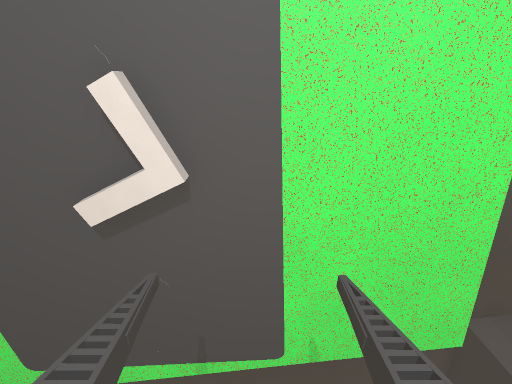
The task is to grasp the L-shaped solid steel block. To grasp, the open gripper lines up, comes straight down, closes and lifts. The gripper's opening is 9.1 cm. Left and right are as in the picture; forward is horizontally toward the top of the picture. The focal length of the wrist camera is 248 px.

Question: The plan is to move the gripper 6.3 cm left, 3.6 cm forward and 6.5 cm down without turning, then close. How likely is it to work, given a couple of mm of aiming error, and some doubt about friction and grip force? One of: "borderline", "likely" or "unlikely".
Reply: borderline

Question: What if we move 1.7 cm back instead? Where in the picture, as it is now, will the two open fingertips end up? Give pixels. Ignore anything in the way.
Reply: (163, 303) and (332, 304)

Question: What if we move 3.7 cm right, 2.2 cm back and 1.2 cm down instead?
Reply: (235, 292) and (388, 293)

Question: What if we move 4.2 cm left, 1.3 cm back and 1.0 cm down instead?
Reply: (93, 284) and (255, 286)

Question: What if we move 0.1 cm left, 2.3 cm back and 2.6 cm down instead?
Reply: (176, 277) and (318, 278)
